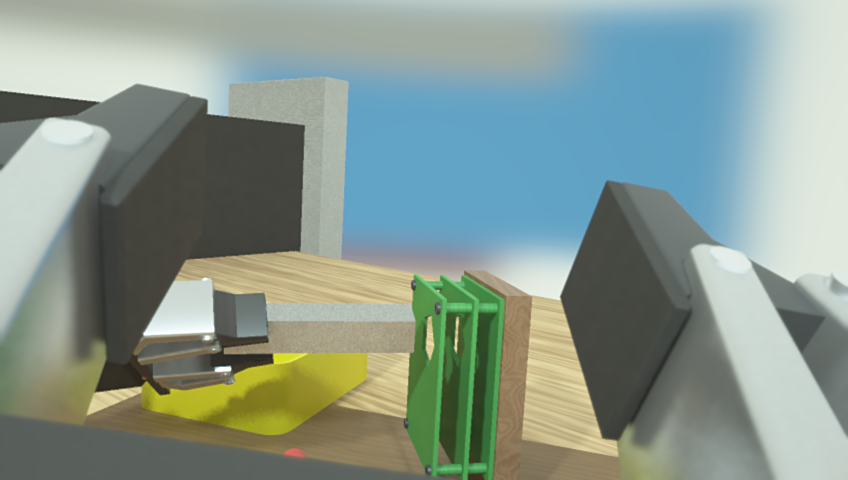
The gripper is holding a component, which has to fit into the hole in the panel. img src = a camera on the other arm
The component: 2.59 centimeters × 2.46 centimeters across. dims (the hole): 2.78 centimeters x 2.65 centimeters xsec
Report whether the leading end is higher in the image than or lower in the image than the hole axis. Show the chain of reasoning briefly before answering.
Leading end at (410, 330), hole at (427, 338)
Gap along the axis ≈ 9.3 mm
Pushed straight in, it lands at (428, 330)
Its miss has a component of 8.1 px toward the top of the picture
Scale that way ≈ 1.96 px/mm
Offset = 8.1 / 1.96 = 4.1 mm
Answer: higher

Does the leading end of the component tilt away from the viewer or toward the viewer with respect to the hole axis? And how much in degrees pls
0°

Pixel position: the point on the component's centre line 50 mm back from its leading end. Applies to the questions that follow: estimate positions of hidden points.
(311, 330)

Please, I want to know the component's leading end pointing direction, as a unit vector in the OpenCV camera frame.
[0.98, 0.03, 0.21]

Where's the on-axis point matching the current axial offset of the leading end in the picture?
(409, 339)

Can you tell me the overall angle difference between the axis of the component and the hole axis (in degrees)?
0°
